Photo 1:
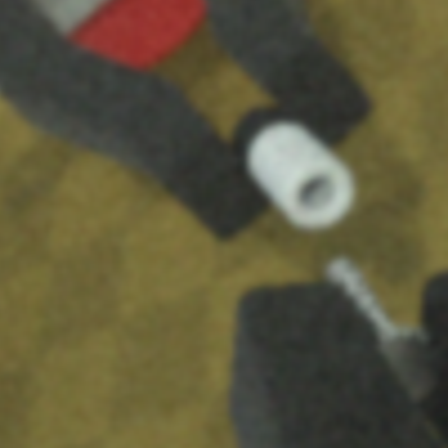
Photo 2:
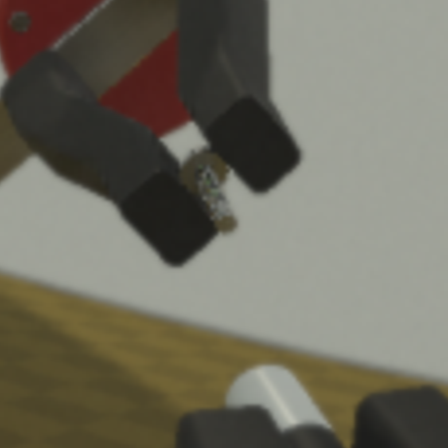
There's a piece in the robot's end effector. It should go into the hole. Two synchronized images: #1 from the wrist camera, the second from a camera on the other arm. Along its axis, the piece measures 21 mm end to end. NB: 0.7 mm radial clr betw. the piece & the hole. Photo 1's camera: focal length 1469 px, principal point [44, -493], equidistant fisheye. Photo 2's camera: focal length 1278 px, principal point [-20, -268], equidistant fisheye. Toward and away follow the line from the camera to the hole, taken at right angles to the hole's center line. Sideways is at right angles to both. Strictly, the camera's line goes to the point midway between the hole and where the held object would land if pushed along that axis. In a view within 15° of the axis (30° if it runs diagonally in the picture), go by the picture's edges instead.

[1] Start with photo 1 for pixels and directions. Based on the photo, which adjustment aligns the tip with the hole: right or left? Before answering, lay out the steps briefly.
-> Tip at [341, 273], hole at [320, 195]
Gap along the axis ≈ 31.9 mm
Pushed straight in, it lands at [246, 164]
Its miss has a component of 75.0 px left
Scale that way ≈ 8.43 px/mm
Offset = 75.0 / 8.43 = 8.9 mm
Answer: right
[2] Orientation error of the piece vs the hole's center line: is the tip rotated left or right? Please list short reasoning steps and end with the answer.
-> Tip at [341, 273]
20 mm back along its center line: [396, 366]
If it were straight, that would be at [422, 364]
The difference has a component of 25.2 px left
At about 11.63 px/mm, that's 25.2 / 11.63 = 2.2 mm
Its rear end leans asin(2.2 / 20) = 6° that way, so its tip points right
Answer: right
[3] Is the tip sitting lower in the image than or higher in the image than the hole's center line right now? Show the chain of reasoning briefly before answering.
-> Tip at [341, 273], hole at [320, 195]
Gap along the axis ≈ 31.9 mm
Pushed straight in, it lands at [246, 164]
Its miss has a component of 38.0 px up in the image
Scale that way ≈ 7.99 px/mm
Offset = 38.0 / 7.99 = 4.8 mm
Answer: higher
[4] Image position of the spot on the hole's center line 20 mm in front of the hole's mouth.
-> [382, 259]
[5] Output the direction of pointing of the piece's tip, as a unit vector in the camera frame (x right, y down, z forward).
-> [-0.04, 0.10, 0.99]
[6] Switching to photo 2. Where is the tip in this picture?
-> [226, 225]
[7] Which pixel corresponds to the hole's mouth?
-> [262, 398]
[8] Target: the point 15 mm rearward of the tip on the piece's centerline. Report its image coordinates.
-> [208, 183]
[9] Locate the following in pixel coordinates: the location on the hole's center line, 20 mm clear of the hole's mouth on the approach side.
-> [218, 328]
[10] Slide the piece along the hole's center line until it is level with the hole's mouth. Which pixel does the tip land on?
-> [300, 317]
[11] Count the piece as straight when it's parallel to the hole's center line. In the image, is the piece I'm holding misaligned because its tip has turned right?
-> No
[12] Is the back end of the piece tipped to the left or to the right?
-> right
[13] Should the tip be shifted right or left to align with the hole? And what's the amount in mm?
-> 8.3 mm left
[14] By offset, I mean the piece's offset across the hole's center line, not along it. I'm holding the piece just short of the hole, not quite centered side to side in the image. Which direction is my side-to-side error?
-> Rightward.
